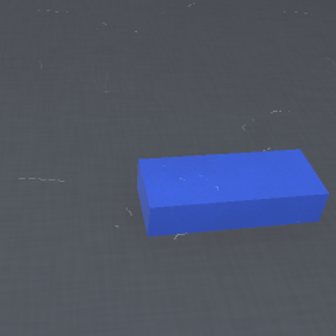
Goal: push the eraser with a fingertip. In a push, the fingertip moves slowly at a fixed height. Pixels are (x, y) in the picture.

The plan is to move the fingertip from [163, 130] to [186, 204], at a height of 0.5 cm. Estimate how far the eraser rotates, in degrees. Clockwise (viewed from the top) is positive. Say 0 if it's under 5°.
-38

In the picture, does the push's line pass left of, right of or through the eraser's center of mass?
Left of it

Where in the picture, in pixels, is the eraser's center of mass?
[228, 190]

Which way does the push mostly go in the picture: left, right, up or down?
down
